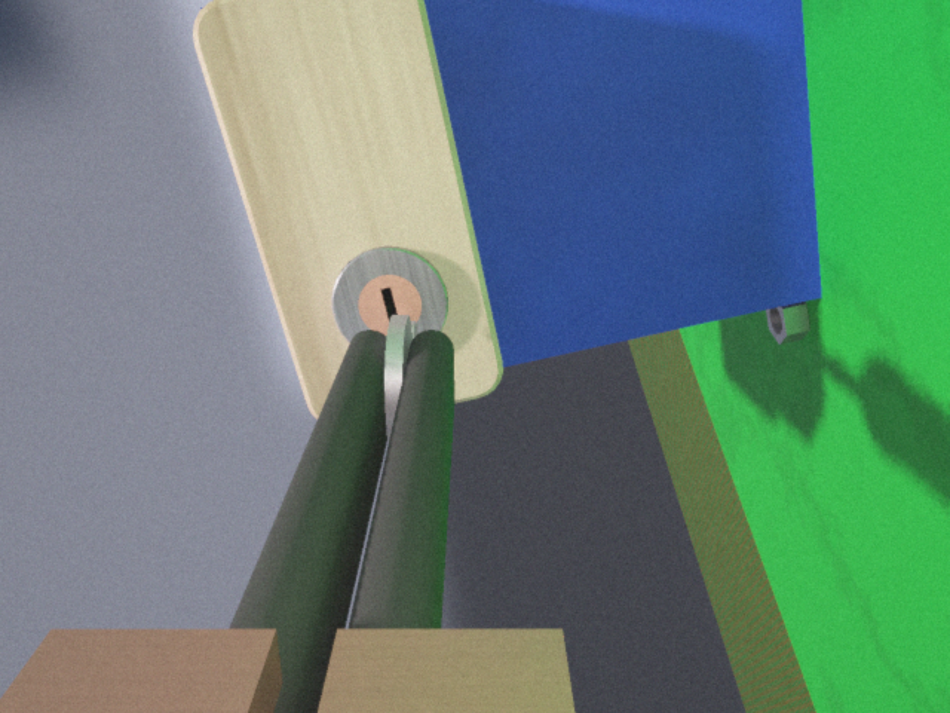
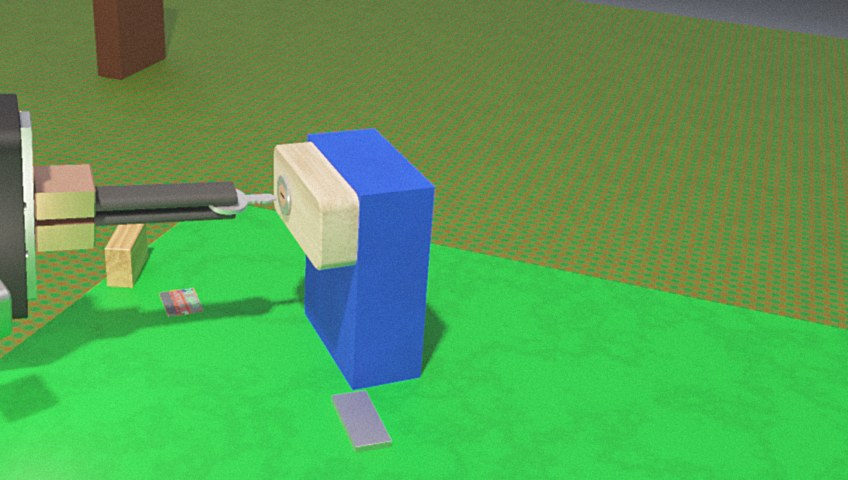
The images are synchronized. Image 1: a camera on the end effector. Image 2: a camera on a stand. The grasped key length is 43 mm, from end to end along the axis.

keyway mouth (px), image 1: x=390, y=305
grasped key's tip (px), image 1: x=413, y=326
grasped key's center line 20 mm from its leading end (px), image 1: x=405, y=360
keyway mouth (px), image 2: x=282, y=195
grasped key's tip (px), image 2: x=276, y=198
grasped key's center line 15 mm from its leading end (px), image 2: x=252, y=199
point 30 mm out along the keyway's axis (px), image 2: x=234, y=200
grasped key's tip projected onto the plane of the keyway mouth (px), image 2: x=280, y=198
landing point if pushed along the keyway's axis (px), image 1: x=413, y=323

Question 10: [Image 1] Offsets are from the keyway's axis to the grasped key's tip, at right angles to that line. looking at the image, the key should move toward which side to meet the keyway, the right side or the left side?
the left side

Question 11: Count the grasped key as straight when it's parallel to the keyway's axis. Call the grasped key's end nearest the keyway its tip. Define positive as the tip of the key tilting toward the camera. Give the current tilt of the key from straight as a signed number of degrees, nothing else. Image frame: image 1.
3

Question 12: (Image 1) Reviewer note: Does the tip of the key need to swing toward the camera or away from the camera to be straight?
The tip needs to swing 3° away from the camera.

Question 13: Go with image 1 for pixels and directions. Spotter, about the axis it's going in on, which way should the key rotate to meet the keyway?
Counterclockwise

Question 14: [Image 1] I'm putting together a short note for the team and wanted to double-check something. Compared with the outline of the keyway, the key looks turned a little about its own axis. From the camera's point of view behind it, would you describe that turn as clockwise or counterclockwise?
Clockwise

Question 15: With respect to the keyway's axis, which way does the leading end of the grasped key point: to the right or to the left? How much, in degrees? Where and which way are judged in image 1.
2° right

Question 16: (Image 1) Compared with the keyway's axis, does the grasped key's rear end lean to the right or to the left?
left

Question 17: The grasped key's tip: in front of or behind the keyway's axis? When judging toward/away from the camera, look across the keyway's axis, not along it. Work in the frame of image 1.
behind

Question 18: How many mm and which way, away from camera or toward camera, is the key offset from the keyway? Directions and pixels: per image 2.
6.2 mm away from the camera.

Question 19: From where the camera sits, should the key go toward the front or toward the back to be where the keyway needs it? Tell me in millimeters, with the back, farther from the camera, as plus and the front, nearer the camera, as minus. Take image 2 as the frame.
-6.2 mm
